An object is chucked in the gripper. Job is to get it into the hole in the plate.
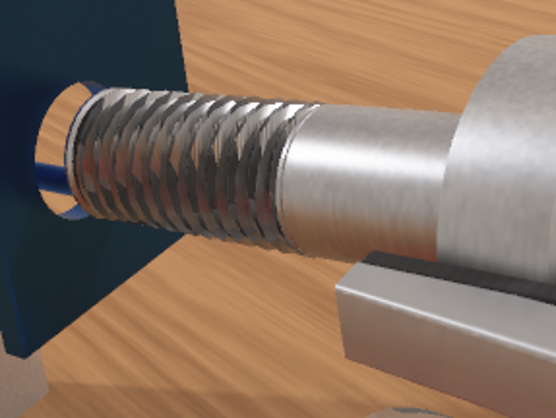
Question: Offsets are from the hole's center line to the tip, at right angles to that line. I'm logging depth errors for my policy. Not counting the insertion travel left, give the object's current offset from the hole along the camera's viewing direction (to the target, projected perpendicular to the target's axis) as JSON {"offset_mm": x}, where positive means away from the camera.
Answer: {"offset_mm": 2.2}

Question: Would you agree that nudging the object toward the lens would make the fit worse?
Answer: No

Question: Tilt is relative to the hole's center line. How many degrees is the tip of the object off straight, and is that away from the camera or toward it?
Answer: 4.5°, away from the camera
